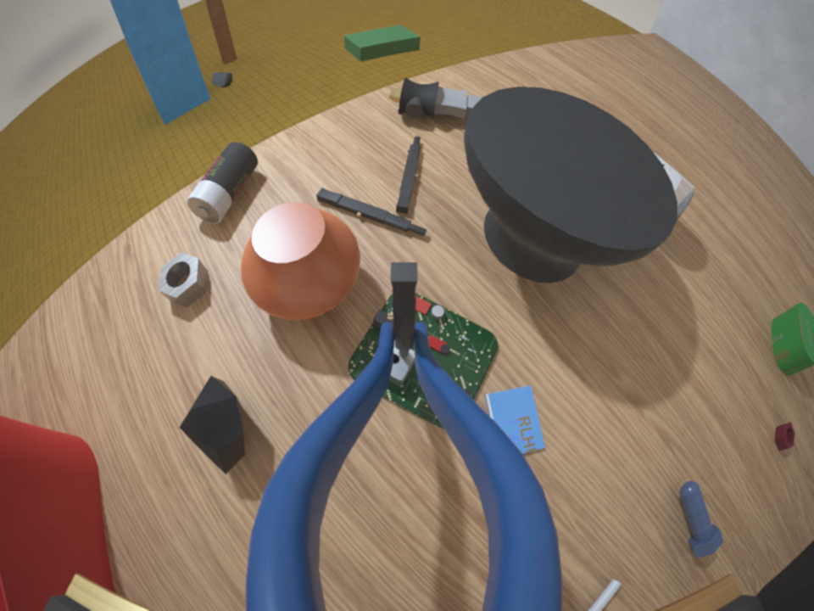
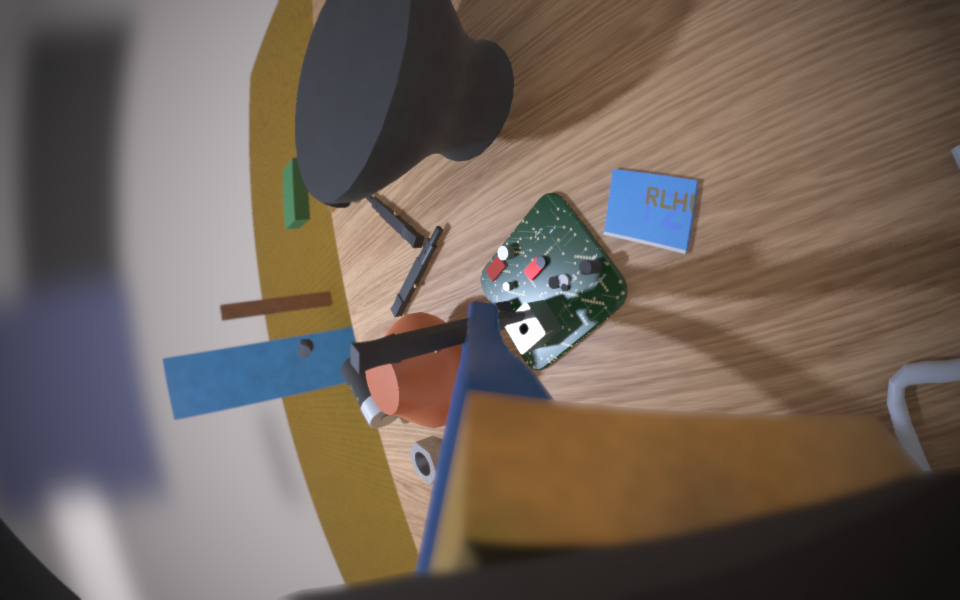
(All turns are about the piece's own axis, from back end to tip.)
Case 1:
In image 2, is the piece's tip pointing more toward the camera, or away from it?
away
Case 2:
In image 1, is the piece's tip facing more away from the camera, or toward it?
away
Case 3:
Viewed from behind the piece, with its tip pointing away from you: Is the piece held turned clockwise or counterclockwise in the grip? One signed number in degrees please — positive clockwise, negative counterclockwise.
0
